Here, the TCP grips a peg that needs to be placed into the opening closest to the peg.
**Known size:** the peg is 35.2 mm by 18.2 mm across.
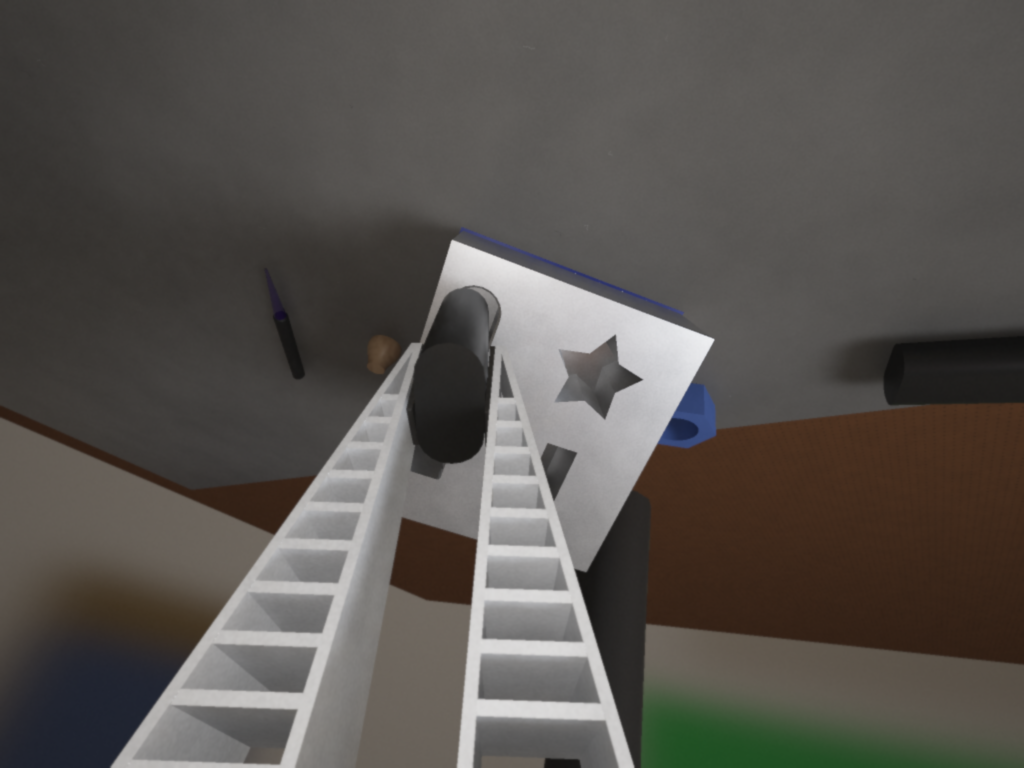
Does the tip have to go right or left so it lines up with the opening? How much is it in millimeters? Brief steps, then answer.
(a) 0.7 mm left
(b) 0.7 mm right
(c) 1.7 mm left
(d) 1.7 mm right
Tip at [464, 333], opening at [467, 332]
Gap along the axis ≈ 6.0 mm
Pushed straight in, it lands at [466, 329]
Its miss has a component of 1.8 px left
Scale that way ≈ 2.56 px/mm
Offset = 1.8 / 2.56 = 0.7 mm
Answer: b
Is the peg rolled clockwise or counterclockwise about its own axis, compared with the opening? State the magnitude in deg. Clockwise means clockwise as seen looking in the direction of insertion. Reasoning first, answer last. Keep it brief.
Across its tip, its midline runs from [440, 333] to [488, 334]
Matched to the opening, that would run from [441, 325] to [487, 341]
So it's rolled about 19° counterclockwise
Answer: counterclockwise, 19°
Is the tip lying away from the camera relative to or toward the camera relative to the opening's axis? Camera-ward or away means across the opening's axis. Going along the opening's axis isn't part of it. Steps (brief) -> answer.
Tip at [464, 333], opening at [467, 332]
Gap along the axis ≈ 6.0 mm
Pushed straight in, it lands at [466, 329]
Its miss has a component of 2.6 px toward the camera
Scale that way ≈ 2.44 px/mm
Offset = 2.6 / 2.44 = 1.1 mm
Answer: toward
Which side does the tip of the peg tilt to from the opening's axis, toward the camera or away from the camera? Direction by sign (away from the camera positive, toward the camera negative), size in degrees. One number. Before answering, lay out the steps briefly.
Tip at [464, 333]
50 mm back along its center line: [454, 386]
If it were straight, that would be at [448, 382]
The difference has a component of 1.9 px away from the camera
At about 3.2 px/mm, that's 1.9 / 3.2 = 0.6 mm
Its back end leans asin(0.6 / 50) = 1° that way, so its tip points toward the camera
Answer: -1
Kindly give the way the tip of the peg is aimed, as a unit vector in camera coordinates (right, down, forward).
[-0.03, -0.40, 0.92]
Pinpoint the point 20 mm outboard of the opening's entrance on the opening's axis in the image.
[462, 347]
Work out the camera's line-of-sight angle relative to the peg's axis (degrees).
18°
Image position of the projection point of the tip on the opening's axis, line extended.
[465, 336]
